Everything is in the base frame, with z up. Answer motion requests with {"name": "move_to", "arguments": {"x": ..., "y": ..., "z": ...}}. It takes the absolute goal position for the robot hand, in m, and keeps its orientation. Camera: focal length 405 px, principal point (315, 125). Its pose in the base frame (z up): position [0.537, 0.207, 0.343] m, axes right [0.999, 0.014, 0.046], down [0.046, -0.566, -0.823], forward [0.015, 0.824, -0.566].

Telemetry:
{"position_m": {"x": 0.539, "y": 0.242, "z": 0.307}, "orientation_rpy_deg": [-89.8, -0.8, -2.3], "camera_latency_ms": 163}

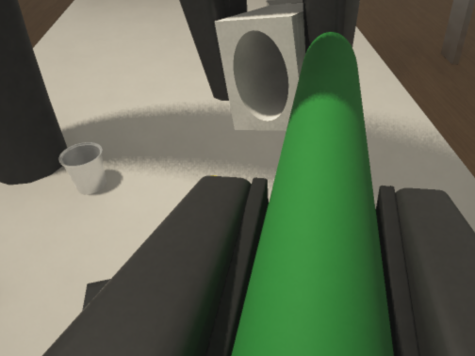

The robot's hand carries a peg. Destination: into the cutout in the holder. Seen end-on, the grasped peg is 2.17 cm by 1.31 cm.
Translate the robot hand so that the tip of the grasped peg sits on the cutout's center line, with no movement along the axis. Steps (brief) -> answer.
Now at {"x": 0.539, "y": 0.242, "z": 0.307}
Move by {"x": -0.017, "y": 0.004, "z": -0.003}
x: 0.539 - 0.017 = 0.522
y: 0.242 + 0.004 = 0.246
z: 0.307 - 0.003 = 0.304
So: {"name": "move_to", "arguments": {"x": 0.522, "y": 0.246, "z": 0.304}}
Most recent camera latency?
163 ms
